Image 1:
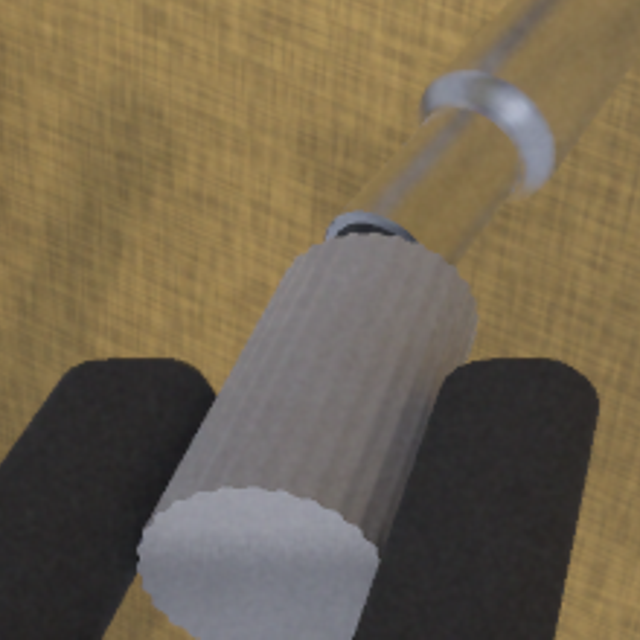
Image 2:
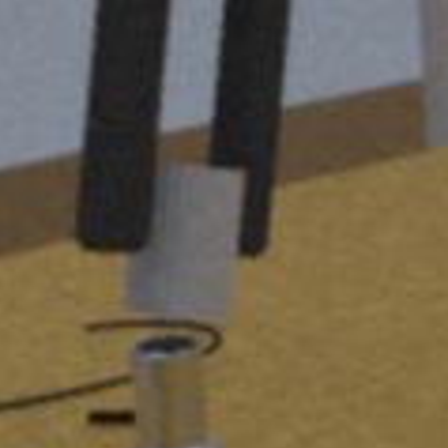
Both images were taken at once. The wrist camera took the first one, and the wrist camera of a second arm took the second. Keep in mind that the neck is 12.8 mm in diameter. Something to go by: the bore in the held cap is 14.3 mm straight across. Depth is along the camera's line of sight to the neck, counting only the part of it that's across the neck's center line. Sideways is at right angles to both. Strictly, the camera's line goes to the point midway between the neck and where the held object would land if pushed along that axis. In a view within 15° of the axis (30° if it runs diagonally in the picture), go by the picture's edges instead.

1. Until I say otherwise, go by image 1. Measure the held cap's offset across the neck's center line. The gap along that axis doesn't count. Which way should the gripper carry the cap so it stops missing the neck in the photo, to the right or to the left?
It should carry it to the left.

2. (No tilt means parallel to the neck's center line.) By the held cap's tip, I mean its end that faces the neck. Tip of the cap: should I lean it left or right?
Right.

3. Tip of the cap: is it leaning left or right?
Left.

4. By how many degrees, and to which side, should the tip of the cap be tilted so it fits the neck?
12.7° to the right
